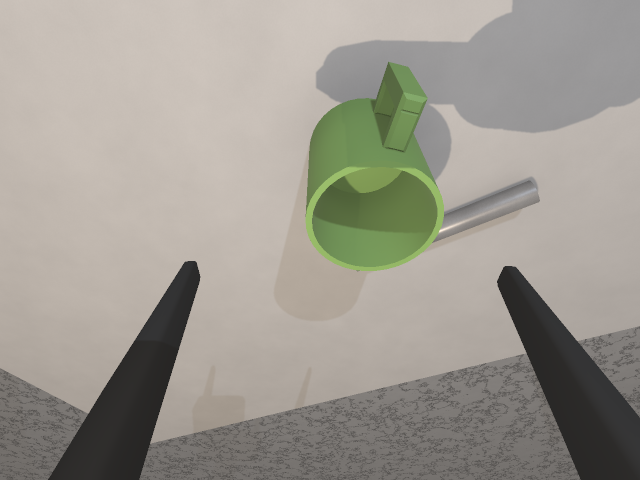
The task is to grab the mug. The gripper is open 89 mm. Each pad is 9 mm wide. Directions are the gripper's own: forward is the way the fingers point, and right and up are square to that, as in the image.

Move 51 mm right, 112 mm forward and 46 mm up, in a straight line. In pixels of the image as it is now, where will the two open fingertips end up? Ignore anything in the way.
[357, 20] and [555, 24]

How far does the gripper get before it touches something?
All the way

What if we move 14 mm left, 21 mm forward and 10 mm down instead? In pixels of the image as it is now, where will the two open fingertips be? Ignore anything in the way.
[180, 247] and [432, 251]

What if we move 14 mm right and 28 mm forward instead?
[258, 214] and [511, 219]

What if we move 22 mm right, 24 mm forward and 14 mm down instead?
[283, 253] and [524, 257]

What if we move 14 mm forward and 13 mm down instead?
[215, 269] and [473, 273]
